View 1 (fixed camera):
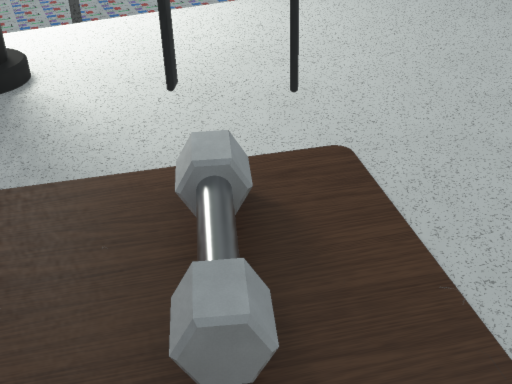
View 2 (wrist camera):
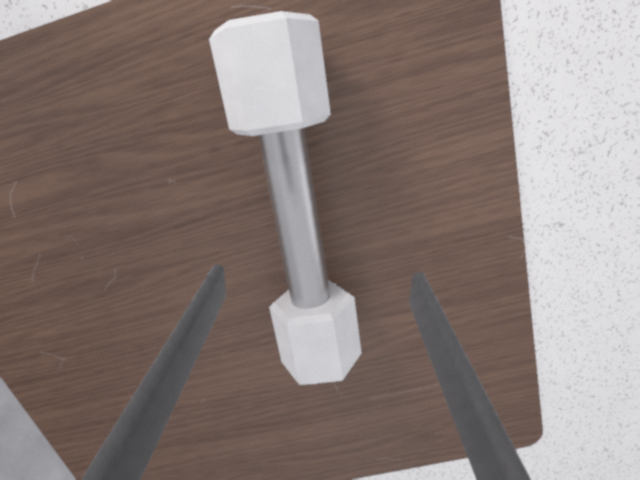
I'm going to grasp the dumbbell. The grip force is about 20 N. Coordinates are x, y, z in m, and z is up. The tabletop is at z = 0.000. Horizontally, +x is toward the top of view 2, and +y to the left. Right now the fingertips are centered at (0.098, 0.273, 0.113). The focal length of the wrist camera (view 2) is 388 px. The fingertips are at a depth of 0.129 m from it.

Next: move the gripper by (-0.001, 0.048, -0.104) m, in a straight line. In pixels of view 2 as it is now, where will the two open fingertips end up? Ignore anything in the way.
(186, 198) and (290, 202)

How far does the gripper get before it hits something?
About 0.090 m
